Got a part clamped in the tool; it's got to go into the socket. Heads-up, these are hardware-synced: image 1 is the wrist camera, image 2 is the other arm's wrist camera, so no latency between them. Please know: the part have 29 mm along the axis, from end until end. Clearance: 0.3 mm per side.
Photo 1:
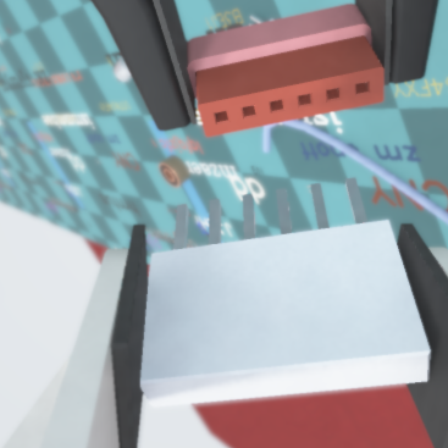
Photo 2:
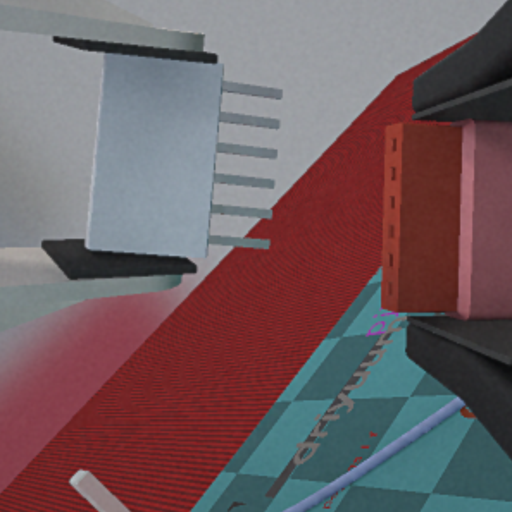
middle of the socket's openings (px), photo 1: [291, 103]
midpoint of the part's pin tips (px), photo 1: [264, 194]
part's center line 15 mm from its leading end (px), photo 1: [271, 276]
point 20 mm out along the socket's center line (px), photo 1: [313, 178]
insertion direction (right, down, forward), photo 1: [-0.05, -0.63, 0.77]
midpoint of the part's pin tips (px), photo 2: [274, 169]
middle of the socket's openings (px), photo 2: [391, 217]
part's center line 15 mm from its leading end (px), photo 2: [185, 159]
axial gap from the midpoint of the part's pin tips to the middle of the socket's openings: 21.4 mm
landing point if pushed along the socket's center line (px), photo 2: [392, 174]
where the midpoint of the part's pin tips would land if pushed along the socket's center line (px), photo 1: [249, 112]
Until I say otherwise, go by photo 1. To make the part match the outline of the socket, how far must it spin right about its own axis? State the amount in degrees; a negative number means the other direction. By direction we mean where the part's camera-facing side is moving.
+1.1
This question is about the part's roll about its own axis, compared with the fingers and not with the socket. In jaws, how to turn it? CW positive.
+14.3°
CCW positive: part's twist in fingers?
+14.3°
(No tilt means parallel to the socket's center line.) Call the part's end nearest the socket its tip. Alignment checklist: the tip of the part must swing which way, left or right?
left
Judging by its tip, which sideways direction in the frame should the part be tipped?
Left
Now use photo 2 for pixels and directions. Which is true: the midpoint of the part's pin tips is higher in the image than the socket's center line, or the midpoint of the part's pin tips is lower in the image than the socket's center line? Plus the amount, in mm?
7.6 mm higher
